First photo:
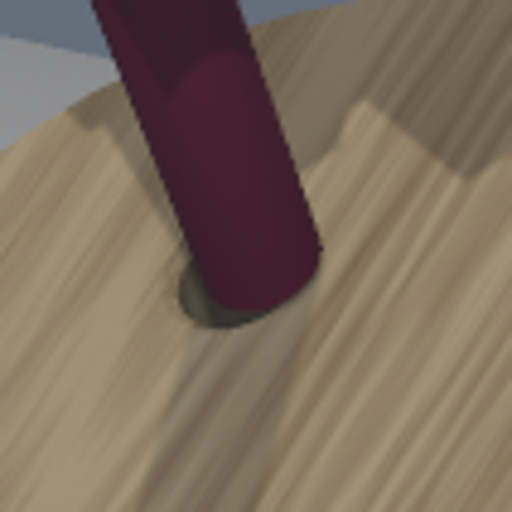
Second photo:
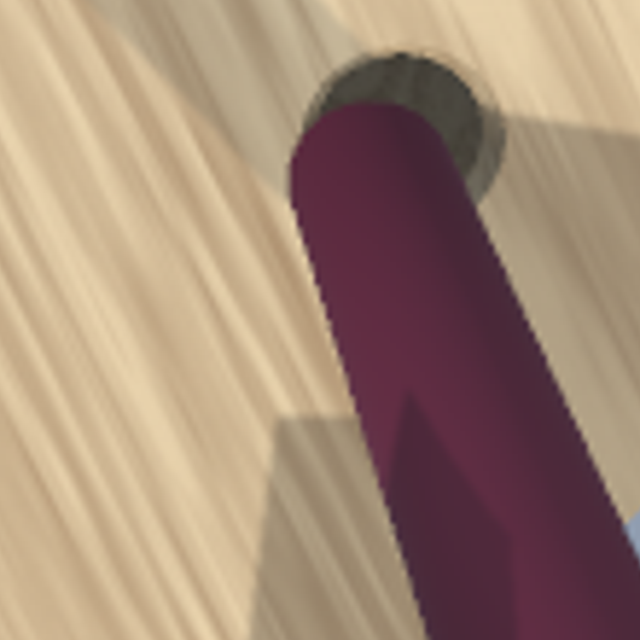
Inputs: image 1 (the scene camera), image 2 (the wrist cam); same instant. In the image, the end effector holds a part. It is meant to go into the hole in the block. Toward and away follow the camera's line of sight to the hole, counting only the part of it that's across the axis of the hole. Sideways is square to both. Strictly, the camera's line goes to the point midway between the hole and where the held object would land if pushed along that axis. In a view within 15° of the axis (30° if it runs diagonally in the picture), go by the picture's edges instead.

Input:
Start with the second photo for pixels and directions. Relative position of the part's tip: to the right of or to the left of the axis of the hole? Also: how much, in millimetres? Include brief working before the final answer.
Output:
Tip at (370, 179), hole at (403, 141)
Gap along the axis ≈ 1.4 mm
Pushed straight in, it lands at (366, 168)
Its miss has a component of 44.1 px left
Scale that way ≈ 14.08 px/mm
Offset = 44.1 / 14.08 = 3.1 mm
Final answer: 3.1 mm left
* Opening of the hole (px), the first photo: (233, 270)
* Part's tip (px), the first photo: (261, 262)
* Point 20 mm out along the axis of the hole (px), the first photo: (180, 133)
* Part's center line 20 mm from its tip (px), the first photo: (210, 123)
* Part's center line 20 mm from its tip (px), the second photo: (437, 350)
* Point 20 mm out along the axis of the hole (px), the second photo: (473, 305)
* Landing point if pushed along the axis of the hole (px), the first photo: (265, 271)
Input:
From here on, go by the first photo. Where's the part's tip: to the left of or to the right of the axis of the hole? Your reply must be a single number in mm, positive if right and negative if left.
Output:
2.8
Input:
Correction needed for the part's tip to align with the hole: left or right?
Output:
Left
